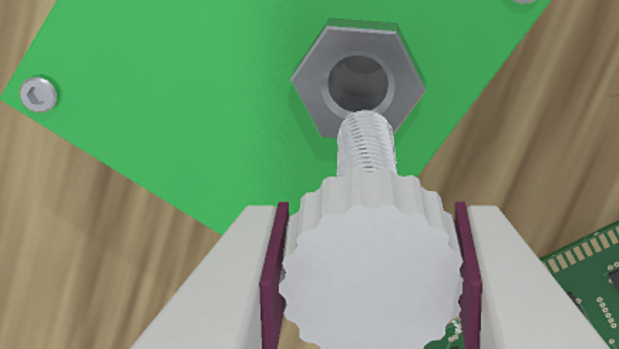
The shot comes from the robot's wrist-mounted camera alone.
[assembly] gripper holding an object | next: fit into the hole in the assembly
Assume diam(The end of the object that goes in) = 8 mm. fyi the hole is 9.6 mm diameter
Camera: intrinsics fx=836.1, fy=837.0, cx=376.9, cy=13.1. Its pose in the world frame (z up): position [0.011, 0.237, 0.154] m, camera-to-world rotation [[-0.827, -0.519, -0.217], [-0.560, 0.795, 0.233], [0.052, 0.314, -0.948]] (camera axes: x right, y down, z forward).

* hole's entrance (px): (357, 86)
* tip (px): (365, 134)
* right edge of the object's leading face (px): (391, 137)
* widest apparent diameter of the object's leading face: 53 px
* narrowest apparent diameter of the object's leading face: 48 px
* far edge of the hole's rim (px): (353, 114)
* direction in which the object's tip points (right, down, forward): [-0.04, -0.29, 0.96]
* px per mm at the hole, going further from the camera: 6.0
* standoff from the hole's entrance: 11.5 mm
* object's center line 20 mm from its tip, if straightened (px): (356, 200)

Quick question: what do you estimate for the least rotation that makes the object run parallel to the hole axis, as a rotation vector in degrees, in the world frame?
[-1, 5, 0]

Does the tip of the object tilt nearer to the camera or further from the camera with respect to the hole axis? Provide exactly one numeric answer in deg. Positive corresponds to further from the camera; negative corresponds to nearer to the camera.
-1

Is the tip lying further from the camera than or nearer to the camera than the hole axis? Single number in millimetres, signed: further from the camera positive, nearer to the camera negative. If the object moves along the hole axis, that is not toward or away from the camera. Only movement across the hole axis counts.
2.8

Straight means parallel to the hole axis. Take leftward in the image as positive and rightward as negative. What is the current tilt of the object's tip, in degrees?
4°

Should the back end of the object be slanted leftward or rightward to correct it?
It should be slanted leftward.

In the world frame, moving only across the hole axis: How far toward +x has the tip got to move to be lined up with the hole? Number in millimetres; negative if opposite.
3.2

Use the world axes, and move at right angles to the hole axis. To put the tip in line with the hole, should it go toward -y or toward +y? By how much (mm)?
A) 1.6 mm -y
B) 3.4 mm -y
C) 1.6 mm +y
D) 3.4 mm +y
A

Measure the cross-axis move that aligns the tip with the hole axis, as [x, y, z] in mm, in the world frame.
[3.2, -1.6, -0.3]
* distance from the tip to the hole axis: 3.6 mm
